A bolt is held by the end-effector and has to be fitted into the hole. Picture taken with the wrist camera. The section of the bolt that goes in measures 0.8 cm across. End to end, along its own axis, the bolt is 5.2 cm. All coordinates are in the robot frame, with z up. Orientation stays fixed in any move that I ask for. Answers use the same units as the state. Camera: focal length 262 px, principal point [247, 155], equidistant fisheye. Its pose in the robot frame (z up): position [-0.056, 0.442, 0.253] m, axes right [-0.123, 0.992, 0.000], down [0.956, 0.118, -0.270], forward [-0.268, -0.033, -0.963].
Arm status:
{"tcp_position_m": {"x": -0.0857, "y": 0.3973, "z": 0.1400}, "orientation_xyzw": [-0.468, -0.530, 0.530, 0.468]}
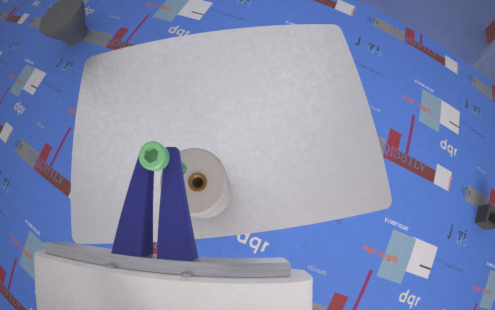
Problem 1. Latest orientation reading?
[-0.468, -0.530, 0.530, 0.468]
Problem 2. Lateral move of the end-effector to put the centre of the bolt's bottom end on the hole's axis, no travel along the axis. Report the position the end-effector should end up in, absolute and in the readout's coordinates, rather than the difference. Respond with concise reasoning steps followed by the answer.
Now at {"x": -0.0857, "y": 0.3973, "z": 0.1400}
Move by {"x": 0.0005, "y": 0.0024, "z": 0.0000}
x: -0.0857 + 0.0005 = -0.0852
y: 0.3973 + 0.0024 = 0.3997
z: 0.1400 + 0.0000 = 0.1400
Answer: {"x": -0.0852, "y": 0.3997, "z": 0.1400}
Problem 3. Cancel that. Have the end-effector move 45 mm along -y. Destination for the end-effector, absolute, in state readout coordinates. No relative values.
{"x": -0.0857, "y": 0.3523, "z": 0.1400}
